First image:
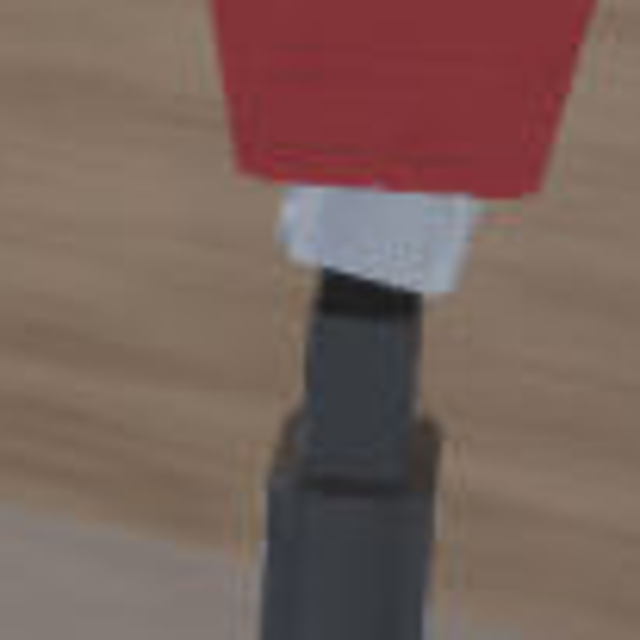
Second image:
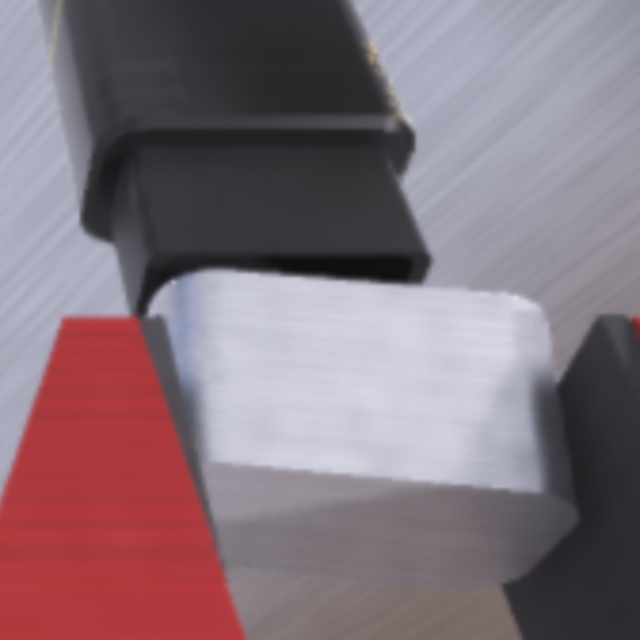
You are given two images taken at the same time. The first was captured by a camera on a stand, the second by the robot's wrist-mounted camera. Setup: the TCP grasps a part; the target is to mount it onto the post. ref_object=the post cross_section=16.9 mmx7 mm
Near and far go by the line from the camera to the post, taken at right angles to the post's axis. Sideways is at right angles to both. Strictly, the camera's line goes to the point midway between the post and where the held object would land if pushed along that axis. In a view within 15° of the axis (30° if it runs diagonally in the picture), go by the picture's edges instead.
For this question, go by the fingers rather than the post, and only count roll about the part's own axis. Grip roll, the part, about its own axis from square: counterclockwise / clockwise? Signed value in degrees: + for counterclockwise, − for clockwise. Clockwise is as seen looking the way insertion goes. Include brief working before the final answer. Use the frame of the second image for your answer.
Across its leading end, its midline runs from (143,322) to (523,356)
Square in the fingers, that would run from (143,321) to (522,357)
So it's rolled about 1° counterclockwise
Answer: 1
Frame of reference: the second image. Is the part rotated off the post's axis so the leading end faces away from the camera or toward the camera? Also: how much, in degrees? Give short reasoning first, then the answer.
If it were straight, the part would be seen about 48° from end-on
It's seen about 56° from end-on
Its tail end leans 56 - 48 = 8° away from the camera, so its leading end points toward the camera
Answer: 8 degrees toward
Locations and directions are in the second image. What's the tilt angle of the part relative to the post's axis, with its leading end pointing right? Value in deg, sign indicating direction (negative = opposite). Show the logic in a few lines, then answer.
Leading end at (331,339)
10 mm back along its center line: (342,486)
If it were straight, that would be at (375,467)
The difference has a component of 37.6 px left
At about 19.39 px/mm, that's 37.6 / 19.39 = 1.9 mm
Its tail end leans asin(1.9 / 10) = 11° that way, so its leading end points right
Answer: 11
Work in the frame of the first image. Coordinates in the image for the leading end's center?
(373,223)
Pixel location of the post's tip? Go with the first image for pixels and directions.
(369,291)
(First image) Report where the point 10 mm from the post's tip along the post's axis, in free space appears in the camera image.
(380,138)
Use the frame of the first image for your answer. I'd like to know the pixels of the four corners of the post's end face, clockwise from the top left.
(322,258), (428,265), (418,326), (307,318)
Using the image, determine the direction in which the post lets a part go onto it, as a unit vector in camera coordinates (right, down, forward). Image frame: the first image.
[-0.08, 0.99, 0.12]
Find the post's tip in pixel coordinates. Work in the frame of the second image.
(278,294)
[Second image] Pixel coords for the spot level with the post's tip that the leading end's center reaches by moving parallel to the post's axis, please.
(315,293)
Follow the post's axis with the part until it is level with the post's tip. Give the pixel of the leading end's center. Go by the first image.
(369,283)
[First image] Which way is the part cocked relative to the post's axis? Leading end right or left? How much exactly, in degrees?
11 degrees left
